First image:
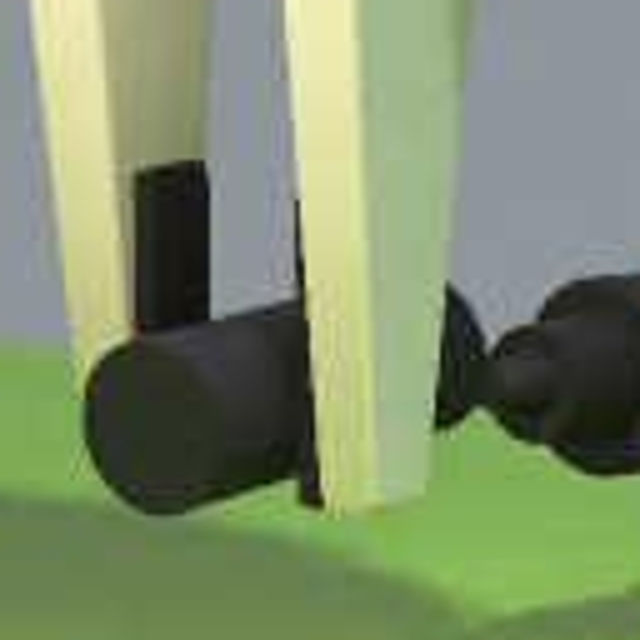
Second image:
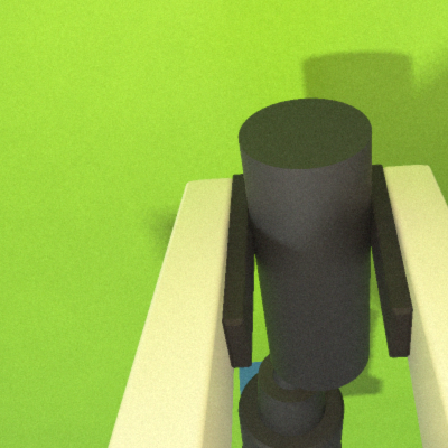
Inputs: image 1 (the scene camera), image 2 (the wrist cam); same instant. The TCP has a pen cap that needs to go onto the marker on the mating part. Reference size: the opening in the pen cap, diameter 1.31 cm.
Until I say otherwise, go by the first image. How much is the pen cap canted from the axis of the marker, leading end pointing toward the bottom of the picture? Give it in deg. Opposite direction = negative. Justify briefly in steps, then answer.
Leading end at (421, 350)
30 mm back along its center line: (217, 409)
If it were straight, that would be at (201, 371)
The difference has a component of 40.2 px toward the bottom of the picture
At about 11.47 px/mm, that's 40.2 / 11.47 = 3.5 mm
Its tail end leans asin(3.5 / 30) = 7° that way, so its leading end points toward the top of the picture
Final answer: -7

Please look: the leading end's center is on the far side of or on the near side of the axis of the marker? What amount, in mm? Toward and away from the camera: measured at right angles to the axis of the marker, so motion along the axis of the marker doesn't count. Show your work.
The first image: leading end at (421, 350), marker at (484, 389)
The second image: leading end at (319, 352), marker at (290, 350)
Let g be the gap along the axis, d the offset away from the first image's camera, and s the offset downward in the first image
s ≈ -4.2 mm
In the first image it looks 5.4 mm out along the axis: 0.63 g + 0.77 d + 0.01 s = 5.4
In the second image it looks 4.5 mm across the axis (right is positive): 0.97 d - 0.24 s = 4.5
Solving: g = 4.2 mm, d = 3.6 mm
Final answer: far side, 3.6 mm

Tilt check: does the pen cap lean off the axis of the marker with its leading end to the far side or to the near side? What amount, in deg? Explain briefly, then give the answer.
If it were straight, the pen cap would be seen about 40° from end-on
It's seen about 38° from end-on
Its tail end leans 40 - 38 = 2° to the near side, so its leading end points to the far side
Final answer: far side, 2°
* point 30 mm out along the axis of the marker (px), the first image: (269, 412)
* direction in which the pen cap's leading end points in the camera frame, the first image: [0.48, -0.26, 0.84]
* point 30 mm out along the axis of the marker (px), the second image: (289, 217)
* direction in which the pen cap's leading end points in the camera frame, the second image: [0.06, 0.73, 0.68]
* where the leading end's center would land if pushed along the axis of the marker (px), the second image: (319, 366)
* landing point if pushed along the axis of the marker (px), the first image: (450, 348)
